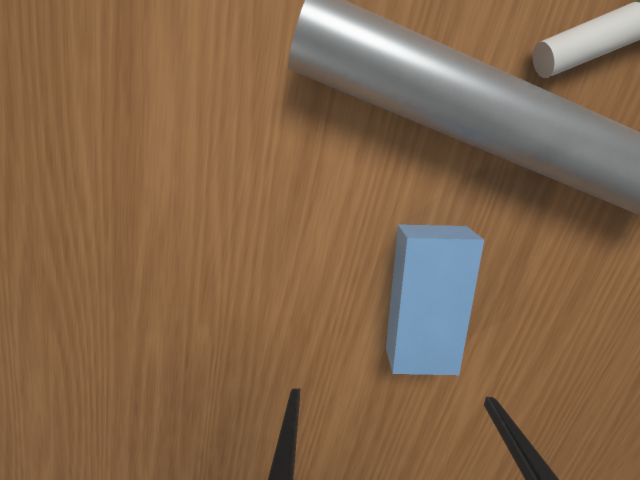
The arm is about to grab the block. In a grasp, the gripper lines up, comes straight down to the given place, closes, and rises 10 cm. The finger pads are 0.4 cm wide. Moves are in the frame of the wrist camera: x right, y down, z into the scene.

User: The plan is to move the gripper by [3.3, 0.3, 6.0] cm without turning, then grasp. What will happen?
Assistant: The fingers miss it, and close on air.

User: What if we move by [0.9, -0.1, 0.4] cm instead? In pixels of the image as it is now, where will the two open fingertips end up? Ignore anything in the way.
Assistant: [325, 384] and [503, 391]

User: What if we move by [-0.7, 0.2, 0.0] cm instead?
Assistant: [281, 397] and [466, 405]

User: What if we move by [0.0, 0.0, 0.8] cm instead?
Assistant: [301, 384] and [475, 391]

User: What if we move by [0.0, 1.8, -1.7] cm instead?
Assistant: [297, 467] and [507, 476]
